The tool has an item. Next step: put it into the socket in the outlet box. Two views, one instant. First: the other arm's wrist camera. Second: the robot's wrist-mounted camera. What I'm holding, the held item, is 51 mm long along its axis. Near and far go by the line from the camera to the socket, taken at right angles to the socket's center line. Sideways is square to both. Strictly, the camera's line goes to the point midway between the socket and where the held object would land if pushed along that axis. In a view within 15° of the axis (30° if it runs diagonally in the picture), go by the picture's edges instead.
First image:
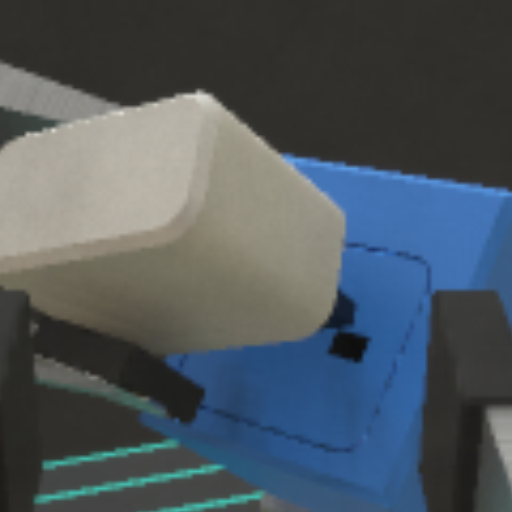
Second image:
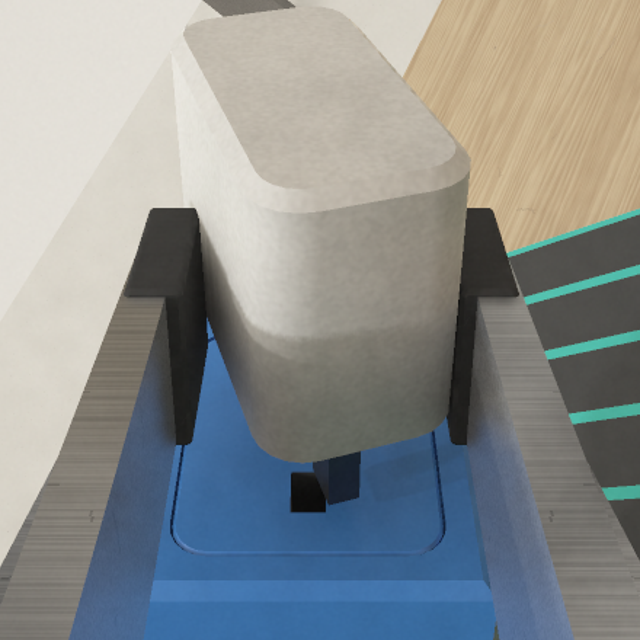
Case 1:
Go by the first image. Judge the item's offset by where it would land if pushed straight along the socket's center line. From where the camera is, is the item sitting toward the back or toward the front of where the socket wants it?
back

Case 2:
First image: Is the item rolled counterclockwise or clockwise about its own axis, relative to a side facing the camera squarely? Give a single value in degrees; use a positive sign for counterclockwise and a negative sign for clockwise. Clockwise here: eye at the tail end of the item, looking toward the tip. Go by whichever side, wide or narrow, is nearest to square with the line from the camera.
34

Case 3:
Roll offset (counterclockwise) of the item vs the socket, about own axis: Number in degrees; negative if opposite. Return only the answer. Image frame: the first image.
18

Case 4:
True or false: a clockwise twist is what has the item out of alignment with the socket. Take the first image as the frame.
False

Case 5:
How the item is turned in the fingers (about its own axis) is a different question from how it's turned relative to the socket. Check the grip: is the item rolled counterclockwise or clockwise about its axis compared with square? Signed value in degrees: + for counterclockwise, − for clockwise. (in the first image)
18

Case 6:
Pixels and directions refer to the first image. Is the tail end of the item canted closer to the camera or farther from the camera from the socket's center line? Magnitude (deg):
farther, 1 degree
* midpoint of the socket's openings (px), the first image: (296, 332)
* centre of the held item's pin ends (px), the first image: (282, 325)
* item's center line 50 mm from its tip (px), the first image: (85, 184)
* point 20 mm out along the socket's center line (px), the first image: (228, 282)
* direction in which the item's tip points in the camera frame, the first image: [0.58, 0.41, 0.71]
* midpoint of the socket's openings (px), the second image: (309, 431)
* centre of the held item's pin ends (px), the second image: (309, 426)
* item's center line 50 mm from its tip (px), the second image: (306, 91)
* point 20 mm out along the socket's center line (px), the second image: (308, 314)
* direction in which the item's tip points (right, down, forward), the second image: [0.00, 0.83, 0.55]
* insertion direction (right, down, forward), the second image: [0.00, 0.84, 0.53]
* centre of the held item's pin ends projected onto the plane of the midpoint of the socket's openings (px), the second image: (309, 438)
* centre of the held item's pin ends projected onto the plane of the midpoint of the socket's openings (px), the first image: (290, 330)
